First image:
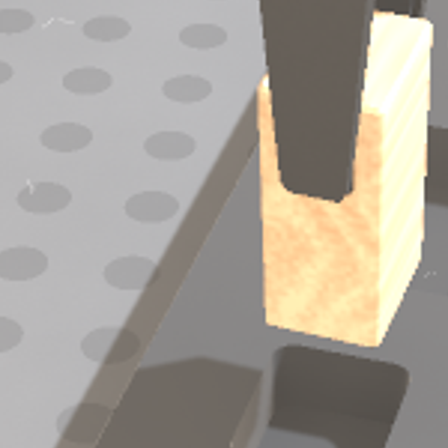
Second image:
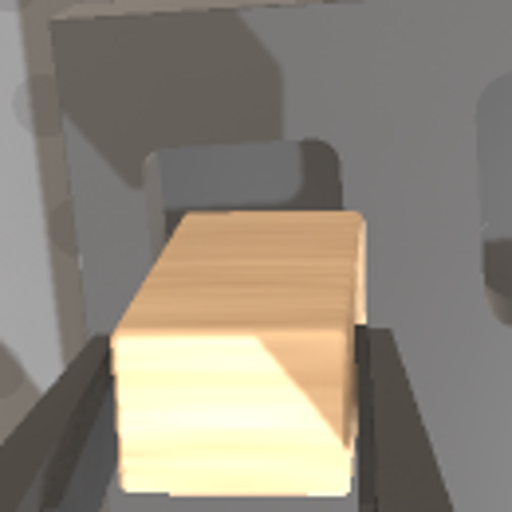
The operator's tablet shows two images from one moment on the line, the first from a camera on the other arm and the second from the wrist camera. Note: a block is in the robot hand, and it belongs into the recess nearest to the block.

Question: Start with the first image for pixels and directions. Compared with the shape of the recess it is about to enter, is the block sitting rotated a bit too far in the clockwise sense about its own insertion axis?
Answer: Yes
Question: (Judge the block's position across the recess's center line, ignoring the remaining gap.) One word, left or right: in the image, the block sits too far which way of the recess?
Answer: right
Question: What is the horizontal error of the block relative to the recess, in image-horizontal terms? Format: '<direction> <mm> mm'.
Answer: right 2.8 mm
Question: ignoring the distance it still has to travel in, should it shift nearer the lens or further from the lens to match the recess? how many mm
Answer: nearer the lens, 4.6 mm
